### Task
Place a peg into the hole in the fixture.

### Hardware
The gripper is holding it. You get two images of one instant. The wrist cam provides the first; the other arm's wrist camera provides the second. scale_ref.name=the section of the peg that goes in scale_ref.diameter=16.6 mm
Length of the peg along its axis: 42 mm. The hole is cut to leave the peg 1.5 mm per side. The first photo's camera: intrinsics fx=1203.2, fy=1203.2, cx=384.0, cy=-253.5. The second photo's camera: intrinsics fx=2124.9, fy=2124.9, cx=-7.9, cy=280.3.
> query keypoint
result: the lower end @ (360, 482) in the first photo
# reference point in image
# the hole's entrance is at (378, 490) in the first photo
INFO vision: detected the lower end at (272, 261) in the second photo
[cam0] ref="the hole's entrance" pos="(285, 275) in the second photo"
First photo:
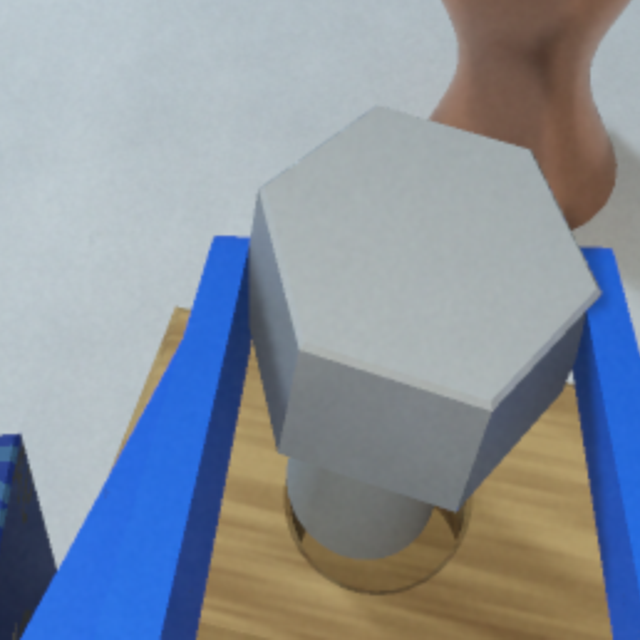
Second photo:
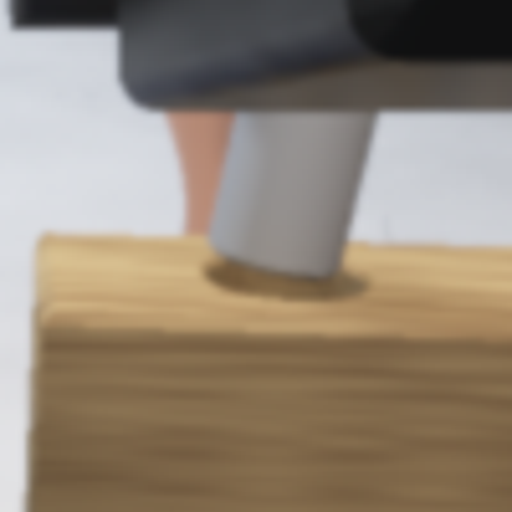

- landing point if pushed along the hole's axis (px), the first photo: (360, 492)
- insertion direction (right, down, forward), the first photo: [0.00, 0.86, 0.50]
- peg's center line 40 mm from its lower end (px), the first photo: (425, 247)
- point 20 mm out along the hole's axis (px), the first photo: (377, 382)
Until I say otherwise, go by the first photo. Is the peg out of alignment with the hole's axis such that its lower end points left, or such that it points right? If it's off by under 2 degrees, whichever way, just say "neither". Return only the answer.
left
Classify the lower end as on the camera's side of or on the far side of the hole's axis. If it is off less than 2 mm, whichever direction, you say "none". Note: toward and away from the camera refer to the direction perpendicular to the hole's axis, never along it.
none
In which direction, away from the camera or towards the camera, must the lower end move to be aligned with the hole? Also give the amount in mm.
away, 0.1 mm
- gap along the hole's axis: 2.0 mm
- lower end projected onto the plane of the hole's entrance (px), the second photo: (271, 276)
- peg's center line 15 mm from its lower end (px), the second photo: (300, 143)
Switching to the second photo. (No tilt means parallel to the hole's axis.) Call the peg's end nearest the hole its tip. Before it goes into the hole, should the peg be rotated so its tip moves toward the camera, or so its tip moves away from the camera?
It should be rotated so its tip moves away from the camera.
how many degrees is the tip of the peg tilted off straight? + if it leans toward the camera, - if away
+3°
